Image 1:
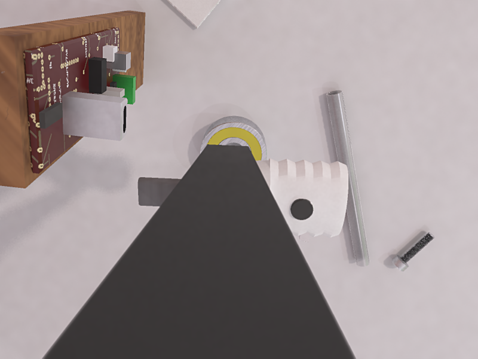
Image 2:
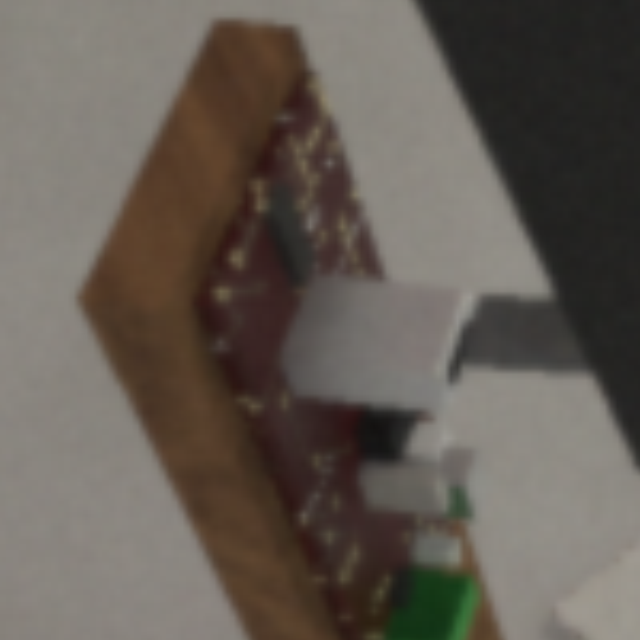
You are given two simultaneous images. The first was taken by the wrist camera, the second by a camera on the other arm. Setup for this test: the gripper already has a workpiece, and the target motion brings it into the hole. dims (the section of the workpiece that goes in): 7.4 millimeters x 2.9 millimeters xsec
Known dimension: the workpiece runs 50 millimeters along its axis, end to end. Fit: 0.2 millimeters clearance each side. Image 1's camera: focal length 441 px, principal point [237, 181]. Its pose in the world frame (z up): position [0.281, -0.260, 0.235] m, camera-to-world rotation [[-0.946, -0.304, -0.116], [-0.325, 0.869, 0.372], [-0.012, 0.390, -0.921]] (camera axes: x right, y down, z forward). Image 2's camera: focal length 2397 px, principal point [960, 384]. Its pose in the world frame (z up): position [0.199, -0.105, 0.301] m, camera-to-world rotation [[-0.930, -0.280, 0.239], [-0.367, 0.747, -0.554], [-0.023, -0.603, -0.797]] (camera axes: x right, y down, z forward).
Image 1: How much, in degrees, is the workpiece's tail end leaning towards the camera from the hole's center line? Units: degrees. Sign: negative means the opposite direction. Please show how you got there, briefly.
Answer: Tip at [139, 191]
50 mm back along its center line: [340, 200]
If it were straight, that would be at [338, 213]
The difference has a component of 1.2 px nearer to the camera
At about 1.11 px/mm, that's 1.2 / 1.11 = 1.1 mm
Its tail end leans asin(1.1 / 50) = 1° that way, so its tip points further from the camera
So: 1
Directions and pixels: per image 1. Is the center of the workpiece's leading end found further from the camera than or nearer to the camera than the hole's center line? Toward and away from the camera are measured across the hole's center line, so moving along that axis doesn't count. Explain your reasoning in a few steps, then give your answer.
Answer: Image 1: tip at [139, 191], hole at [124, 119]
Image 2: tip at [474, 330], hole at [460, 352]
Let g be the gap along the axis, d the offset away from image 1's camera, and s the offset downward in image 1
s ≈ 18.2 mm
In image 1 it looks 5.0 mm out along the axis: 0.97 g + 0.23 d - 0.02 s = 5.0
In image 2 it looks -2.0 mm across the axis (down is positive): 0.84 d + 0.55 s = -2.0
Solving: g = 8.9 mm, d = -14.3 mm
So: Nearer
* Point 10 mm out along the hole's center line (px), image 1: [160, 123]
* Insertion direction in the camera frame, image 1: [-0.99, -0.11, -0.03]
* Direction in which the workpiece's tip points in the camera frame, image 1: [-1.00, -0.05, -0.01]
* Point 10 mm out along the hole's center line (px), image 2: [558, 364]
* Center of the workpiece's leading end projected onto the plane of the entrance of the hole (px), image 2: [379, 319]
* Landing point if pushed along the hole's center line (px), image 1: [103, 187]
